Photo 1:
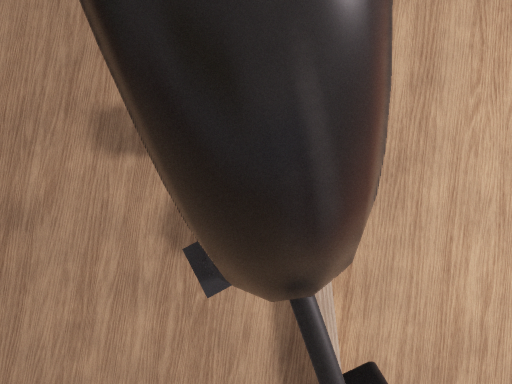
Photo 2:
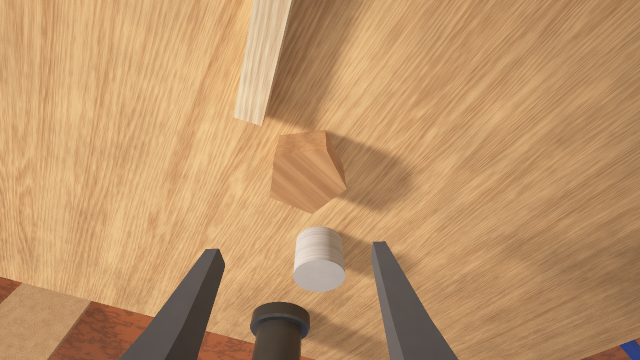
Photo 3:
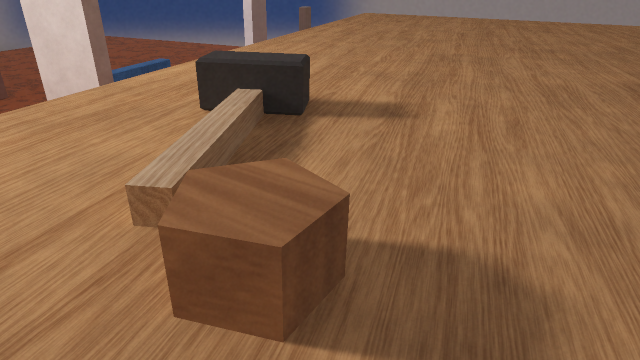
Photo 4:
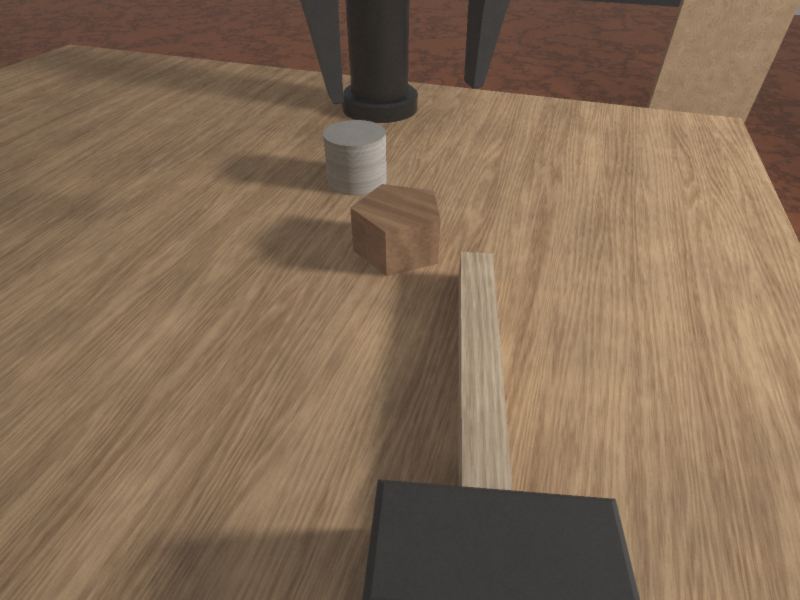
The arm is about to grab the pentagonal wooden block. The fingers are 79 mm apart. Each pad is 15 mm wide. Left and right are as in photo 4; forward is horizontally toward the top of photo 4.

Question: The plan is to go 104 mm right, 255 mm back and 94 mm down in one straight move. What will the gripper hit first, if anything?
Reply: The mallet
